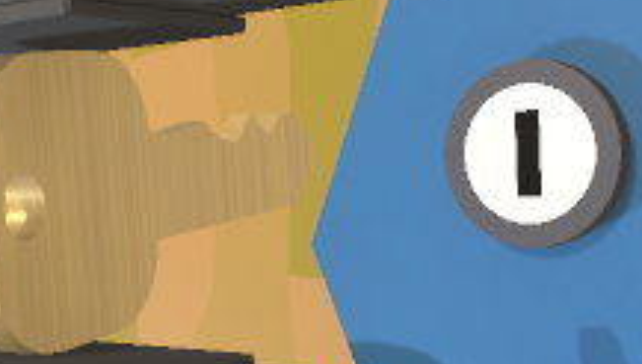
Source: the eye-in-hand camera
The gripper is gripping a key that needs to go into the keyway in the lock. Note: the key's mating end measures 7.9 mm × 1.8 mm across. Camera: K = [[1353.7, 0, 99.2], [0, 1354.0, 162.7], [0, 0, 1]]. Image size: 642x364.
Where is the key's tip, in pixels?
(302, 152)

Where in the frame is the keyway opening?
(528, 153)

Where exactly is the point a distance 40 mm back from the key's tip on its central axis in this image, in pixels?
(9, 206)

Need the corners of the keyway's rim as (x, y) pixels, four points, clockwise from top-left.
(514, 110), (538, 109), (541, 196), (517, 197)

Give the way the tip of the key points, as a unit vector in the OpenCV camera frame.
[0.56, -0.09, 0.83]

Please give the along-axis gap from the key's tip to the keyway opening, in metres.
0.0327 m

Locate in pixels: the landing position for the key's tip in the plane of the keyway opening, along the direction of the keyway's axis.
(494, 154)

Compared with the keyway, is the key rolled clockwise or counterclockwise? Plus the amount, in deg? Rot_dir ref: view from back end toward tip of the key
0°

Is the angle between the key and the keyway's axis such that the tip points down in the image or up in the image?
Up

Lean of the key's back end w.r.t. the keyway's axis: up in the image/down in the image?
Down

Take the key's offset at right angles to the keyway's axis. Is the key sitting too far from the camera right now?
Yes

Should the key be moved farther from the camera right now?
No

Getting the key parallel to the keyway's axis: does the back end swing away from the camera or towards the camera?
Away

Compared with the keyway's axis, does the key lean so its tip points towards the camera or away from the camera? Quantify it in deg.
Away, 10°
